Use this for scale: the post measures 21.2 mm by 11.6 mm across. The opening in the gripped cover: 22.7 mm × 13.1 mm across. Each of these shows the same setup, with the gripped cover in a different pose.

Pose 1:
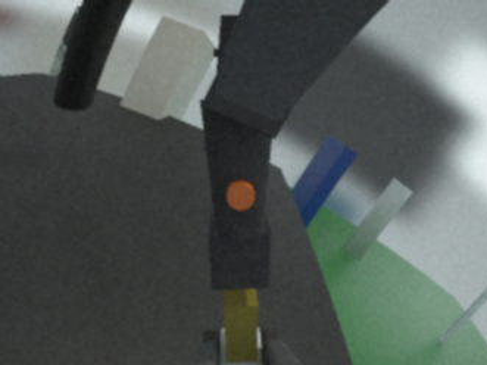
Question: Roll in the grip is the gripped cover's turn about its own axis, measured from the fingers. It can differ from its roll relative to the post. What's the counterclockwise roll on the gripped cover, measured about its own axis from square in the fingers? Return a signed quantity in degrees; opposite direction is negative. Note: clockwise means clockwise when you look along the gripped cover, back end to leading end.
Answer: -1.7
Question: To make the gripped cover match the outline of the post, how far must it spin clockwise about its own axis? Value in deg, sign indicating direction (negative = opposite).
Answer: 0.0
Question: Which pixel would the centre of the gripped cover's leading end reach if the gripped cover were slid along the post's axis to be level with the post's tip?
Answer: [240, 292]

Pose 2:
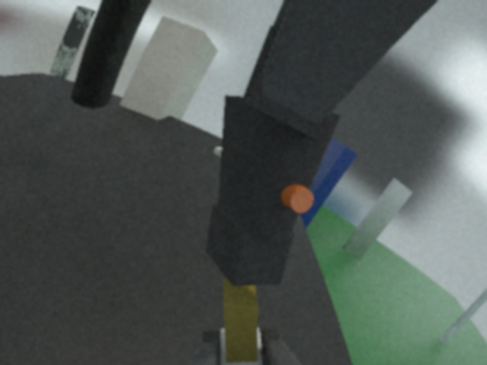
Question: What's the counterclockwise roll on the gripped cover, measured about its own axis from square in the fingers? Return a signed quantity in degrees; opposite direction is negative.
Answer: 21.1
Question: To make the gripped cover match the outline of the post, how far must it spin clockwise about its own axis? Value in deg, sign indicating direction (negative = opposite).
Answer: 21.1
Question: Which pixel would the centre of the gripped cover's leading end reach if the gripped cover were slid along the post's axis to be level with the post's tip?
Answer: [241, 288]

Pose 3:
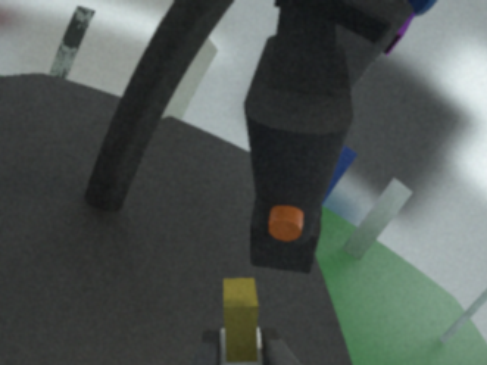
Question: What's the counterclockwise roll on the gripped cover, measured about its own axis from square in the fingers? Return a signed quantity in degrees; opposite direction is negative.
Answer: -11.8
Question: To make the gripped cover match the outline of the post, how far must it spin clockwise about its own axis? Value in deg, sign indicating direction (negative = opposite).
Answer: -12.0
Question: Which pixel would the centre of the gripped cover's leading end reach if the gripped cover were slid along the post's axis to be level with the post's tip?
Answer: [282, 297]

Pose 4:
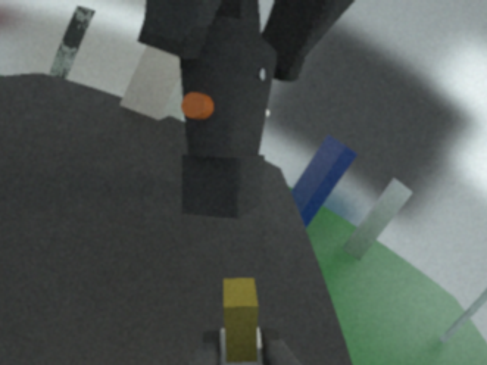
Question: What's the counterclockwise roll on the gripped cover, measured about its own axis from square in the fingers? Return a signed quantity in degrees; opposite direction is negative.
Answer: 15.3
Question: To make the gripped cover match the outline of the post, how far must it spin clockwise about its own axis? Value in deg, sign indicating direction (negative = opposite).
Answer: -20.6
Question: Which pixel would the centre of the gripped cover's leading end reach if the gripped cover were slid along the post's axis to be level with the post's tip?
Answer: [227, 286]

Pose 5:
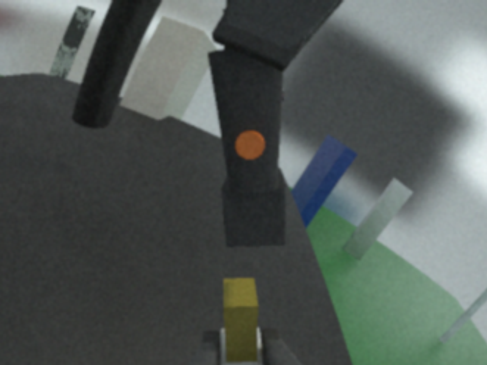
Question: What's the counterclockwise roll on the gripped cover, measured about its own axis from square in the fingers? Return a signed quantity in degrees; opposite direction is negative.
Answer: -4.7
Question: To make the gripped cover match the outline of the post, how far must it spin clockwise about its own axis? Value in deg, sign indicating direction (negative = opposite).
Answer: -4.9
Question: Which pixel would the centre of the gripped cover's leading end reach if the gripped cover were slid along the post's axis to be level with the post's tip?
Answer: [256, 287]

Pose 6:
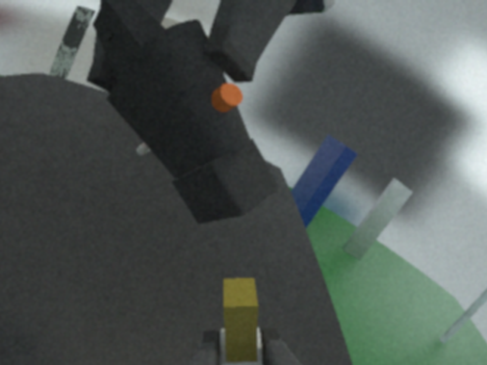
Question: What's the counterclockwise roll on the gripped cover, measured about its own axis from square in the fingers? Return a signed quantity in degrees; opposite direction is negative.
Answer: -17.7
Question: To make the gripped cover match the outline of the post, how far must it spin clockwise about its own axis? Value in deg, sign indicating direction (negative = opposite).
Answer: 38.9
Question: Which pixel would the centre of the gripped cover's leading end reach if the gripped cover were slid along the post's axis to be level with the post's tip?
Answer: [238, 285]
